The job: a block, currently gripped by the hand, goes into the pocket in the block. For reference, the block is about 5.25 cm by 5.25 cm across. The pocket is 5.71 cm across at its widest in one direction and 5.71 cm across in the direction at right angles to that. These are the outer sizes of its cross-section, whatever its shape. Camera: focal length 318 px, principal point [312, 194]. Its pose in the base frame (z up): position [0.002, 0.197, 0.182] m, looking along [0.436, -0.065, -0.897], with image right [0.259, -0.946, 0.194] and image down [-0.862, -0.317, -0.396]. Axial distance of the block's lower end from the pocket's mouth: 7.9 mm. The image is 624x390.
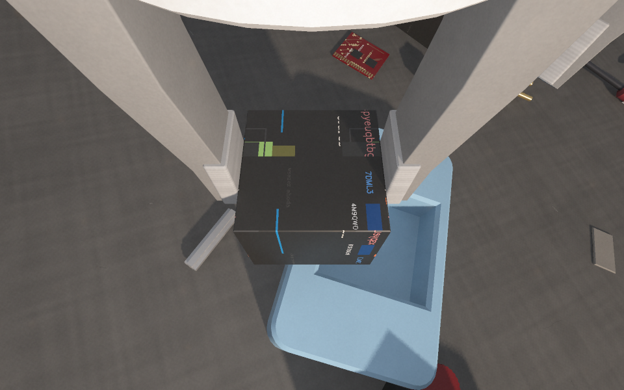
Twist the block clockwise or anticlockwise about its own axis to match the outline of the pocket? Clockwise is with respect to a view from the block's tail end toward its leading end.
Clockwise

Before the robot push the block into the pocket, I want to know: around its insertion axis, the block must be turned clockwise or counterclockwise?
Clockwise

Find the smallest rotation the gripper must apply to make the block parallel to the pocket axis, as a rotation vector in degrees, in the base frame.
[12, 0, 0]

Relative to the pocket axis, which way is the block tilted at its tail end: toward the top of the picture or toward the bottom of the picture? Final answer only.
Up

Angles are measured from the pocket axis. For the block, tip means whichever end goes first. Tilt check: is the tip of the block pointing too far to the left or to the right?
right

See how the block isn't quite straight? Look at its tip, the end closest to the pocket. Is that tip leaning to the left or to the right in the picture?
Right

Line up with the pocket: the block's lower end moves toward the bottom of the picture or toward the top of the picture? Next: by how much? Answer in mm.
Down, 7.4 mm

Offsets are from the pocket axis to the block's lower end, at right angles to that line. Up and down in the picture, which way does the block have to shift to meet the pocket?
Down

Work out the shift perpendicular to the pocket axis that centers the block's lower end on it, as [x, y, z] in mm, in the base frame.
[3.3, -40.3, 0.0]

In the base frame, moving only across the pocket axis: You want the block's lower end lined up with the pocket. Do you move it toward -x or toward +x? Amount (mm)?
+x, 3.3 mm

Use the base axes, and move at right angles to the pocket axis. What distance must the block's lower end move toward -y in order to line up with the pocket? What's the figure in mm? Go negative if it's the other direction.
40.3

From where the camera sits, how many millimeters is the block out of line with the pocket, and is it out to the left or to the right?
39.7 mm, to the left

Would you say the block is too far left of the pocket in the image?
Yes
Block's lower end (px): [312, 211]
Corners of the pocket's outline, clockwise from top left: [343, 172], [437, 205], [427, 306], [318, 271]
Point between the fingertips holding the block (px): [311, 177]
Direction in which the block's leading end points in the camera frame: [0.00, 0.45, 0.89]
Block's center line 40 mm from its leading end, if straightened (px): [332, 174]
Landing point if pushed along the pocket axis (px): [308, 217]
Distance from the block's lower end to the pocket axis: 40.4 mm
